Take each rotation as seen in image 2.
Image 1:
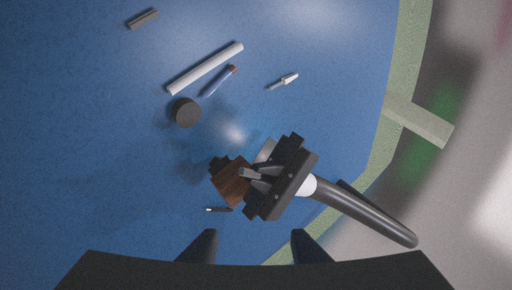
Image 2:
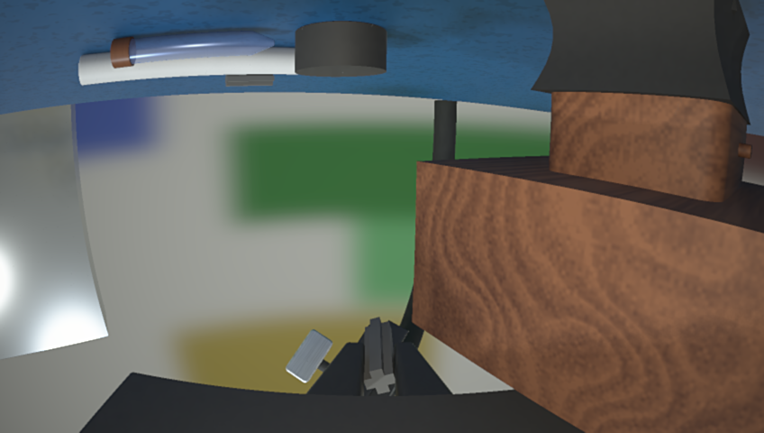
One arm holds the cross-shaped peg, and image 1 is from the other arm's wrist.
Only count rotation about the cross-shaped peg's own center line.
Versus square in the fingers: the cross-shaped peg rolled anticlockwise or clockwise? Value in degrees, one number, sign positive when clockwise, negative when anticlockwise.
-16
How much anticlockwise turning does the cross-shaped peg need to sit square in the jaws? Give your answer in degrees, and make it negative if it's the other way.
-16
